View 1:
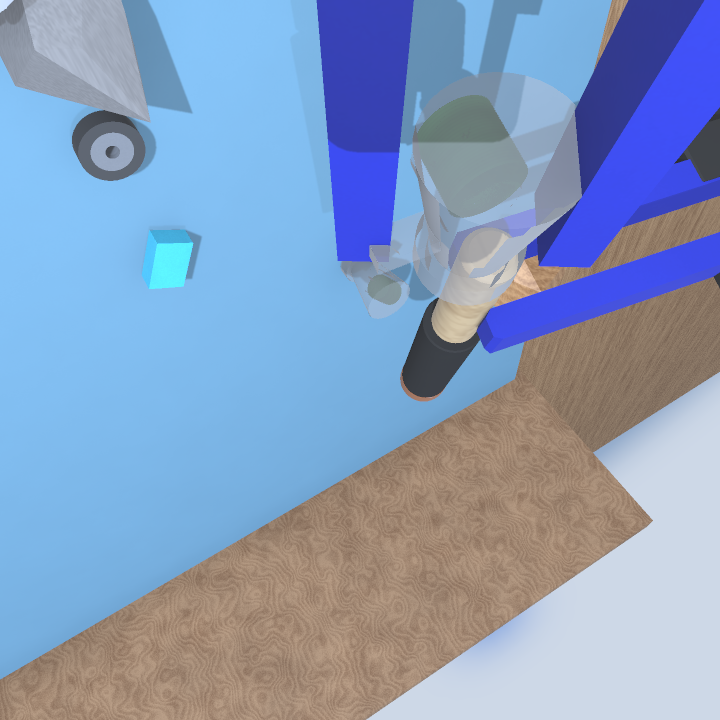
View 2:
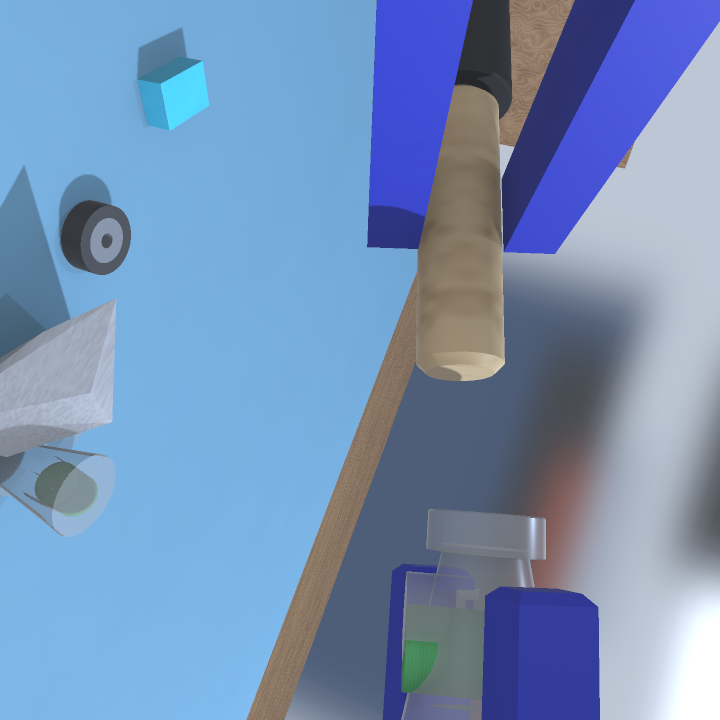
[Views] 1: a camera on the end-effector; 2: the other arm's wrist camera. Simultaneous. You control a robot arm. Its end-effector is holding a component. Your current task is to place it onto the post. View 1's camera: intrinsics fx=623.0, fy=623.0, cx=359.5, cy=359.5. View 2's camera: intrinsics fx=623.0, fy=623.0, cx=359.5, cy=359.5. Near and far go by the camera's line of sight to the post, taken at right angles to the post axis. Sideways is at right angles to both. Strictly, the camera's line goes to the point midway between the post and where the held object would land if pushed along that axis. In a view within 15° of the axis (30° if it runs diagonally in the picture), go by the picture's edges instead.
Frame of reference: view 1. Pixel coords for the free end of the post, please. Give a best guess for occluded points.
[492, 252]
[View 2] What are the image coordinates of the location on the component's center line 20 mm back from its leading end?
[483, 612]
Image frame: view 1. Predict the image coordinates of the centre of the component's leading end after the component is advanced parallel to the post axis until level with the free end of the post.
[446, 297]
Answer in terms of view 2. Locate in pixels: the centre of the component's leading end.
[486, 513]
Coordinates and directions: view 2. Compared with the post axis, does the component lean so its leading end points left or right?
right
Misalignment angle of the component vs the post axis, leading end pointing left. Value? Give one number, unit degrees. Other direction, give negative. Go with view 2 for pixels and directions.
-2.5
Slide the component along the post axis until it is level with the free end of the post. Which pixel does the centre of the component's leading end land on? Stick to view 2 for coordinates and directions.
[484, 392]
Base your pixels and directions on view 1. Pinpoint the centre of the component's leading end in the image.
[465, 257]
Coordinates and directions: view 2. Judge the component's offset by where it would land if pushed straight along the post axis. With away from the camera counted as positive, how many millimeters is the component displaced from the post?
18.5 mm
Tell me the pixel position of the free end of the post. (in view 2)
[459, 373]
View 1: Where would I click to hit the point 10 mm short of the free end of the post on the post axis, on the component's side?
[501, 236]
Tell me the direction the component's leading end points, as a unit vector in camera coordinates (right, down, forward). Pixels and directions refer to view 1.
[0.00, 0.29, 0.96]
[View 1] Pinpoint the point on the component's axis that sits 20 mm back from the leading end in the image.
[480, 213]
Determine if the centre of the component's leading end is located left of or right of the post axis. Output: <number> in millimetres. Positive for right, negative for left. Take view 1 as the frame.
-5.7
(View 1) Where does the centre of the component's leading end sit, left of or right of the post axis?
left
